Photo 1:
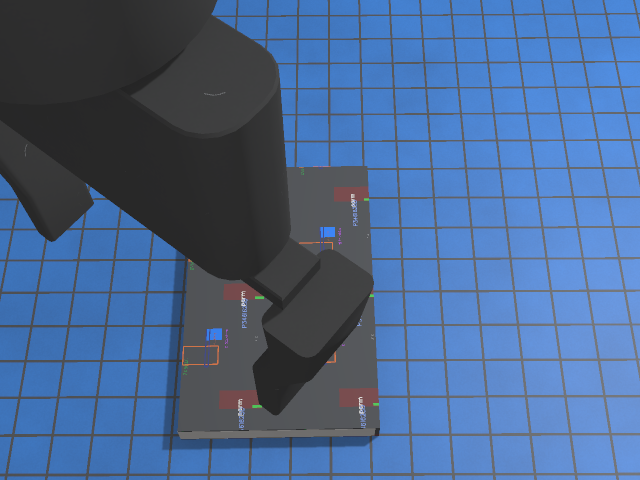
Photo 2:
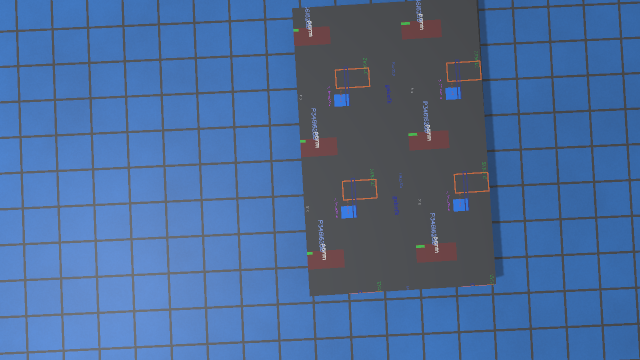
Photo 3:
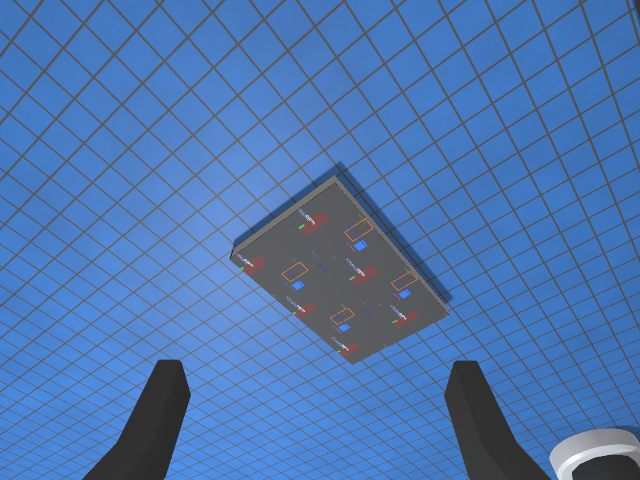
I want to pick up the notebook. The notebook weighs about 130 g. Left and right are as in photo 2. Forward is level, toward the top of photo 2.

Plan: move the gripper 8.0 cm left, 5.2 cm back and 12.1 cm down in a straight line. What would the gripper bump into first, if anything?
Nothing
